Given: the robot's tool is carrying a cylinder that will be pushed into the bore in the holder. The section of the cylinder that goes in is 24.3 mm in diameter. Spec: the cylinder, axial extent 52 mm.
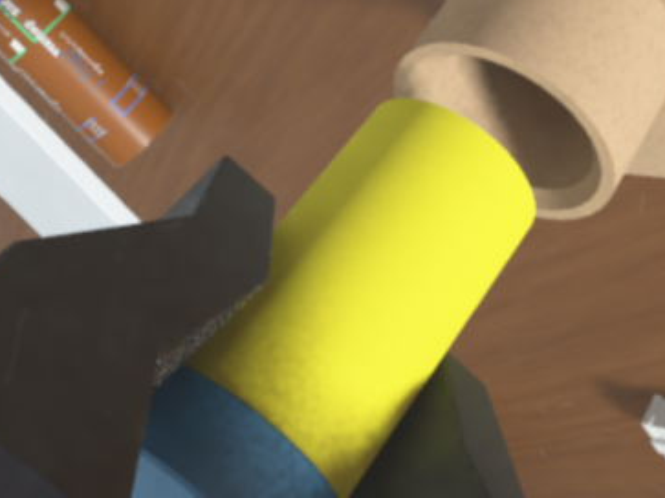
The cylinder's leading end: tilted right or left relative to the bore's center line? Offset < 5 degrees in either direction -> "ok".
ok
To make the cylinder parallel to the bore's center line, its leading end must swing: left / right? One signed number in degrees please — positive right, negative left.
-2.6
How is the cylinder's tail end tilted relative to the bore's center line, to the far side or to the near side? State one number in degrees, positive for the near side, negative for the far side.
+1.1
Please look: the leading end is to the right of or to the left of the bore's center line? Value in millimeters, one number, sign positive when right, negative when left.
-3
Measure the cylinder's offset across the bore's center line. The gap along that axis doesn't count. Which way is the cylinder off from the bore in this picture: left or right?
left
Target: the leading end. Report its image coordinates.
(449, 170)
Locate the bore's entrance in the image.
(499, 135)
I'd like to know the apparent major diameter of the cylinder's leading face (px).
193 px
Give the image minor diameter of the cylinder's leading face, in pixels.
97 px
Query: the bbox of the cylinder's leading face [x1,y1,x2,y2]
[370, 98, 534, 238]
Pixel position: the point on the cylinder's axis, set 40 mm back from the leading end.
(255, 426)
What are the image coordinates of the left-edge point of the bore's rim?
(420, 83)
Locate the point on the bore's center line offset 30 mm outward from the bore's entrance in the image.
(379, 316)
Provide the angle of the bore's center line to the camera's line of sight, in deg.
57.5 degrees
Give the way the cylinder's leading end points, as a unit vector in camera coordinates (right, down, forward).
[0.56, -0.63, 0.53]
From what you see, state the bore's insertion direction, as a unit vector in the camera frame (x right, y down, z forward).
[0.53, -0.67, 0.52]
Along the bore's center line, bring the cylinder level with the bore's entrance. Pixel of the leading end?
(481, 122)
